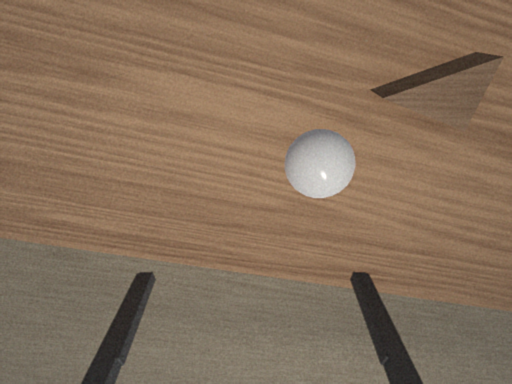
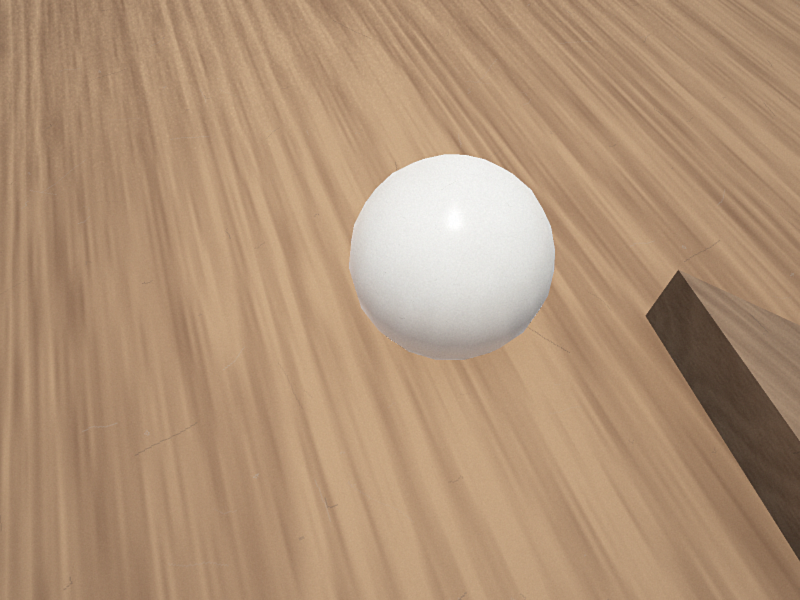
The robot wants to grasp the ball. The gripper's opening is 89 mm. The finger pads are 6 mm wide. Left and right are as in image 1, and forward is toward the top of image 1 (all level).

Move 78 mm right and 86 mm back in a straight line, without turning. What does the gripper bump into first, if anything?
Nothing
